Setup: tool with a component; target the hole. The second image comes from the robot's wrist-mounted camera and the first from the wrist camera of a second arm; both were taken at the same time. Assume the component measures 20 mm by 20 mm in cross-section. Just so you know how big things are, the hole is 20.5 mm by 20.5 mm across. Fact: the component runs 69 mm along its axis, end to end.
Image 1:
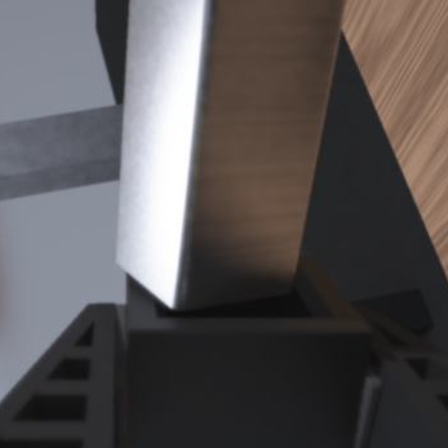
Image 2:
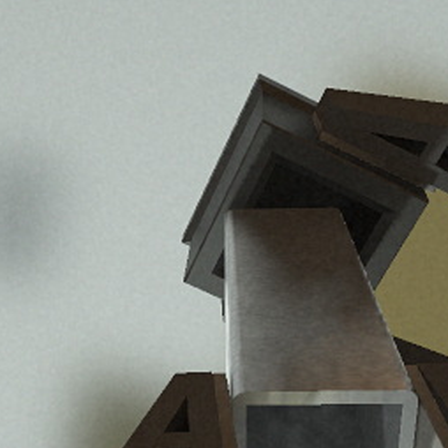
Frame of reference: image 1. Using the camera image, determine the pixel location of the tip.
[200, 275]

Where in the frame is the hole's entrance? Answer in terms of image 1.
[232, 285]

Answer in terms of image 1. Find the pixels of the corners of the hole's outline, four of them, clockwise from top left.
[160, 262], [286, 262], [319, 313], [168, 313]

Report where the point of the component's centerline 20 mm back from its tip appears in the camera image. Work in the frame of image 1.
[216, 138]

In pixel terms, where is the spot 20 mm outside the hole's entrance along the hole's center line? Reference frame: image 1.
[243, 147]

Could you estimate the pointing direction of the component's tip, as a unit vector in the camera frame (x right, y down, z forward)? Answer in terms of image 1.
[-0.06, 0.88, 0.47]

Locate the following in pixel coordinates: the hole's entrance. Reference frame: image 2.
[302, 243]

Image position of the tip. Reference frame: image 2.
[281, 264]

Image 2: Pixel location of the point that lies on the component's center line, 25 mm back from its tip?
[292, 320]

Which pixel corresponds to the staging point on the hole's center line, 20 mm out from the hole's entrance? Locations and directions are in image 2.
[306, 288]

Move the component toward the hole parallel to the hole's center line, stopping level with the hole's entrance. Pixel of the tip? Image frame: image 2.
[281, 262]

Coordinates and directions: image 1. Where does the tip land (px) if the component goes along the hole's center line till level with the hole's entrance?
[200, 281]

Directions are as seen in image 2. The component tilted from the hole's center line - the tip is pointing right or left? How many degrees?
3 deg left

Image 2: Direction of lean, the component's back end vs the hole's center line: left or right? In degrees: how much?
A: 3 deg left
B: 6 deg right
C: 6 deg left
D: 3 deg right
D

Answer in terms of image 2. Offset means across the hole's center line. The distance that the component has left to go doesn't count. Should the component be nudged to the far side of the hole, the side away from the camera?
No

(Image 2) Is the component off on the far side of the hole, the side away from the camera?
Yes

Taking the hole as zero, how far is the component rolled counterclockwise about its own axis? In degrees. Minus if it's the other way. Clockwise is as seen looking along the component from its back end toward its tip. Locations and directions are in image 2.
26

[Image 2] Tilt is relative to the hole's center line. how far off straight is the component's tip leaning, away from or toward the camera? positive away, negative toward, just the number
+2°

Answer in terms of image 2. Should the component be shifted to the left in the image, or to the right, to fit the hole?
It should be shifted to the right.

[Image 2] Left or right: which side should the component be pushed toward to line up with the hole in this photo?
right
